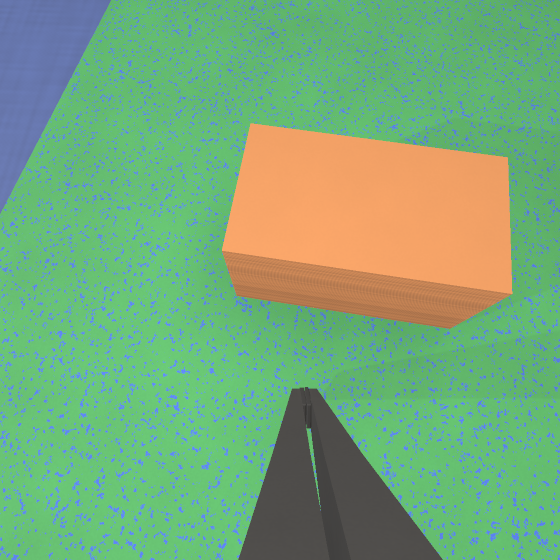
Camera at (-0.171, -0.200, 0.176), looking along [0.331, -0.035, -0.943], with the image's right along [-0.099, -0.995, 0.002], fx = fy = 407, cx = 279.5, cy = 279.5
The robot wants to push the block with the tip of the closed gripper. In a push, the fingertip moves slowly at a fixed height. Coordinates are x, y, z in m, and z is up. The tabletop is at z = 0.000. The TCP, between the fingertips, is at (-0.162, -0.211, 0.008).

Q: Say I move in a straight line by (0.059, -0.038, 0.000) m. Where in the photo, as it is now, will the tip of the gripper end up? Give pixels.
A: (373, 253)

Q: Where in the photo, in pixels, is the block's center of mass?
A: (357, 234)

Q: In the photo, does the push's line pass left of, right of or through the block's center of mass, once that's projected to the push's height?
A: Right of it

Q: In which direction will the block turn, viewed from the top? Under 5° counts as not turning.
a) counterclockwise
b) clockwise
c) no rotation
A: a

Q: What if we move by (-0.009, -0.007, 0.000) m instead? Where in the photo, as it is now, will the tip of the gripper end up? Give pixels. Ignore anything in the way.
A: (324, 419)

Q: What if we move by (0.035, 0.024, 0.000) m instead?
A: (238, 319)
